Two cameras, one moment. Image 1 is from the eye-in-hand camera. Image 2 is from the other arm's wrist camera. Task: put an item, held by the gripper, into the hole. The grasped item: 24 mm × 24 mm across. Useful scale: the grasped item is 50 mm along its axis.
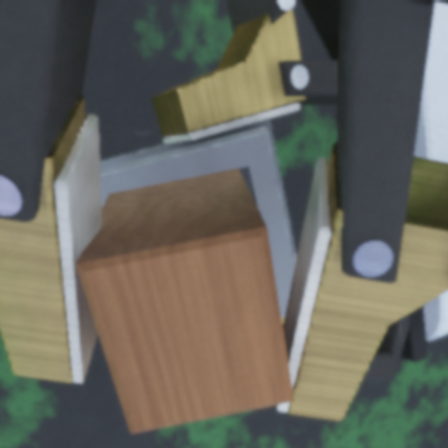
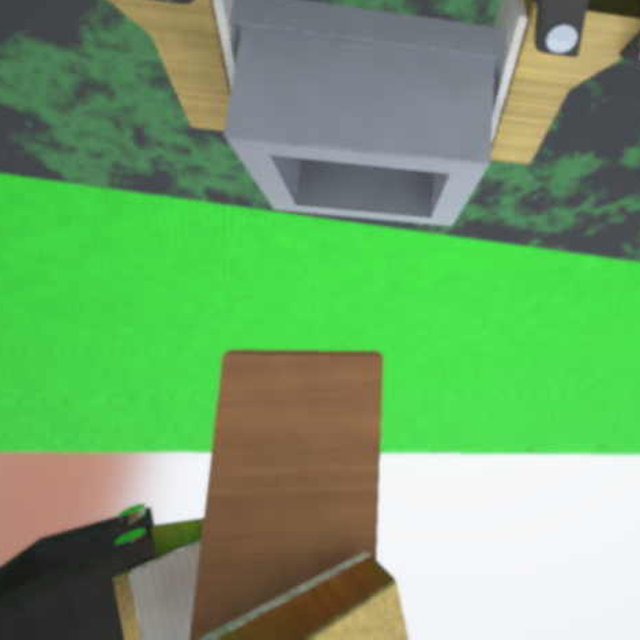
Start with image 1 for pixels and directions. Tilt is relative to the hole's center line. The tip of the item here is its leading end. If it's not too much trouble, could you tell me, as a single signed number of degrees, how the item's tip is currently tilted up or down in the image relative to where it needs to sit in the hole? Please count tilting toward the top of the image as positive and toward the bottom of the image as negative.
+2°

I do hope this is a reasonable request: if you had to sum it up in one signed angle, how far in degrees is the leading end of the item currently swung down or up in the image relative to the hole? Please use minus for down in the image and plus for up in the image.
+2°

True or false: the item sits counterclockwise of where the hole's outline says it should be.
False.

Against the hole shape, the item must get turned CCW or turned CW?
CCW

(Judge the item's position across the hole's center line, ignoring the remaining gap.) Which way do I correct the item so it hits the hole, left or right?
right

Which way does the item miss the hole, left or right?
left

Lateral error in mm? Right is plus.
-1 mm

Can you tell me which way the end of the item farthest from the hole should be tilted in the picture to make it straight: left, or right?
Left

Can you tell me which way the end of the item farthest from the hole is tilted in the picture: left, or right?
Right

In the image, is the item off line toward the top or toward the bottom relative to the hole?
Toward the top

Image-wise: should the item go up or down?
Down

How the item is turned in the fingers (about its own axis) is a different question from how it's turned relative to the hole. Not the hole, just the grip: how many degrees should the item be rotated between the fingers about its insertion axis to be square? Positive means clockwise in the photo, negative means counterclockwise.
19°

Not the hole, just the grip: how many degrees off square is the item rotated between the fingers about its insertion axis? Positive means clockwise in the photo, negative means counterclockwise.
-19°

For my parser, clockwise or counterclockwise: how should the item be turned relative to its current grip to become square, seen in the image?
clockwise
